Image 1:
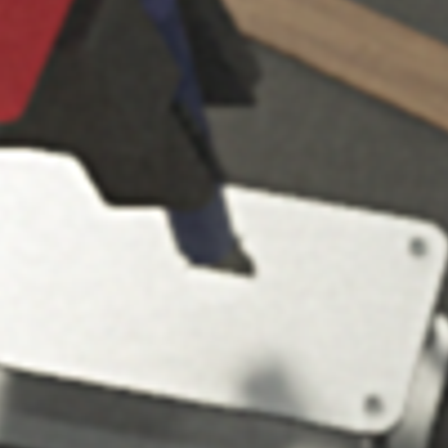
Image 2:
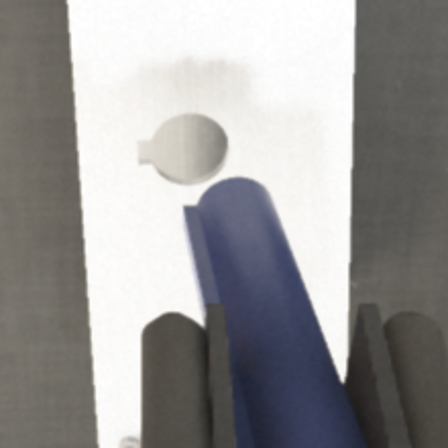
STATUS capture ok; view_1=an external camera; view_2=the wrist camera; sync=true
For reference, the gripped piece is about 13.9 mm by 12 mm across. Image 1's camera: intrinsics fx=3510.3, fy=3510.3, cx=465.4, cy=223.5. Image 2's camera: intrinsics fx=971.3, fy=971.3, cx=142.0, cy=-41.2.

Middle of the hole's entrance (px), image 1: (221, 272)
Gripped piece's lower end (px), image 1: (204, 237)
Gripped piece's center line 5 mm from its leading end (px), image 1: (200, 223)
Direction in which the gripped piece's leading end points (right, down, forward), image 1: [0.08, 0.51, 0.85]
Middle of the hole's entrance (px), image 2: (189, 150)
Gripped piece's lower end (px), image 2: (234, 211)
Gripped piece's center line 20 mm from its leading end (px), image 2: (261, 299)
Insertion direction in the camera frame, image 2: [-0.04, -0.29, 0.96]
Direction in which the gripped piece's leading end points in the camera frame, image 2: [-0.08, -0.32, 0.94]
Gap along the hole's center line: 20 mm
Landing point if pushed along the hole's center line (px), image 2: (219, 147)
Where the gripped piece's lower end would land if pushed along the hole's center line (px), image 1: (214, 295)
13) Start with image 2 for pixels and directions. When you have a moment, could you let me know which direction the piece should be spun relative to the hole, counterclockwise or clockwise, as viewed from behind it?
Counterclockwise
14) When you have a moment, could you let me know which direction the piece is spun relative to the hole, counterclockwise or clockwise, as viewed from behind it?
Clockwise
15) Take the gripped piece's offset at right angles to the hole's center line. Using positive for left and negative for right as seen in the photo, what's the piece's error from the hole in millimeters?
-5 mm
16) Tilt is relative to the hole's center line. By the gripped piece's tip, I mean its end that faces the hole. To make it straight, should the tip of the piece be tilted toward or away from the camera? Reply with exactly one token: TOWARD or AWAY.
AWAY
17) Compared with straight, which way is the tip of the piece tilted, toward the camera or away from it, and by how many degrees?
Toward the camera, 2.6°
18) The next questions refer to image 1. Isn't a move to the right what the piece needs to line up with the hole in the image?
Yes
